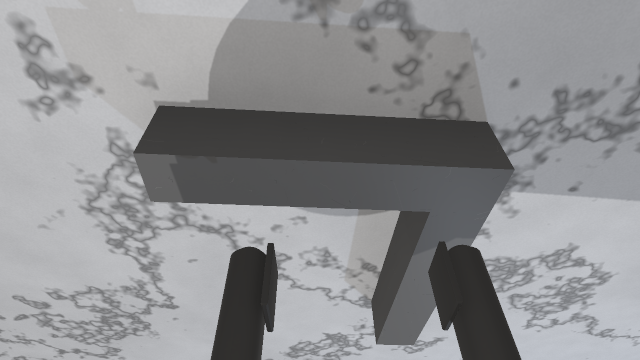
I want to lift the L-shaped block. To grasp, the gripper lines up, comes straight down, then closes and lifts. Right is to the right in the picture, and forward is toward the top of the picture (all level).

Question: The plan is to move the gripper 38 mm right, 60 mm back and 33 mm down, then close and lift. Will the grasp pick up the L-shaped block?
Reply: Yes.
